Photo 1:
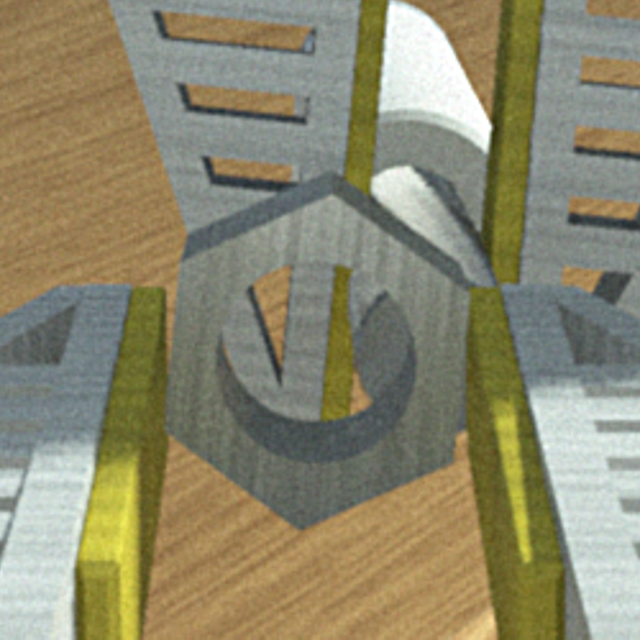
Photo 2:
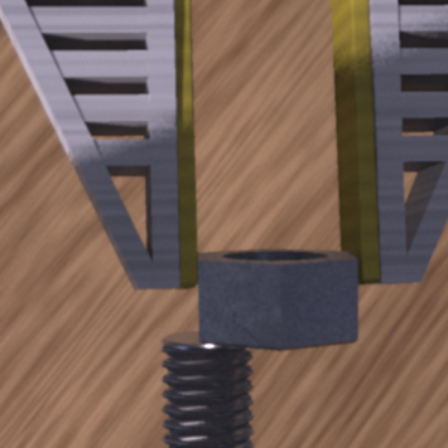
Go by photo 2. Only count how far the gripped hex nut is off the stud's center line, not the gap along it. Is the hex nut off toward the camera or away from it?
toward
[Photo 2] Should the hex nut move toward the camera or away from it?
away
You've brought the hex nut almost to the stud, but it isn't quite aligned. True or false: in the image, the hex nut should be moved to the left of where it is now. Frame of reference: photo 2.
True
